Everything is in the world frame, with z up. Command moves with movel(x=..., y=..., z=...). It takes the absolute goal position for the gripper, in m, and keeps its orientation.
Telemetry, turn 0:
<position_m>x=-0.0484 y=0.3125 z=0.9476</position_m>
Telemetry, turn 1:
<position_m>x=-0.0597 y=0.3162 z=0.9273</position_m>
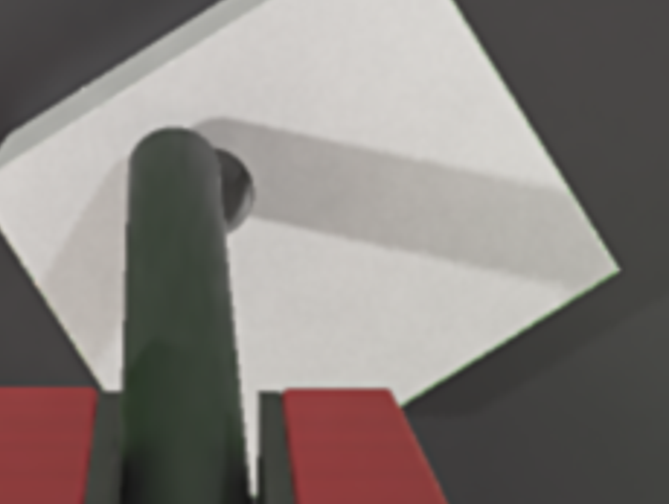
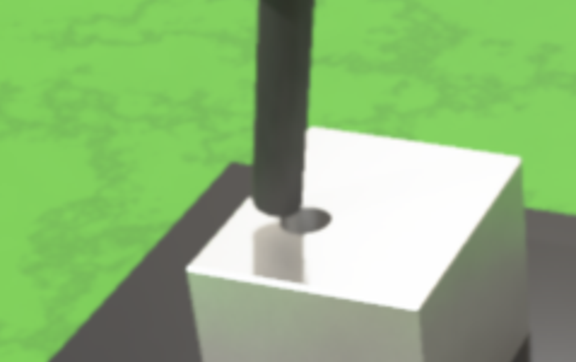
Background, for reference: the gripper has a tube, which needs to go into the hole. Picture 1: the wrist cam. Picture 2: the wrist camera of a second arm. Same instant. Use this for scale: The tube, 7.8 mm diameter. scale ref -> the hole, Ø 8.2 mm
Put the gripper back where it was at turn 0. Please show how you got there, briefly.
Now at x=-0.0597 y=0.3162 z=0.9273
Move by x=0.0113 y=-0.0037 z=0.0203
x: -0.0597 + 0.0113 = -0.0484
y: 0.3162 - 0.0037 = 0.3125
z: 0.9273 + 0.0203 = 0.9476
So: movel(x=-0.0484, y=0.3125, z=0.9476)
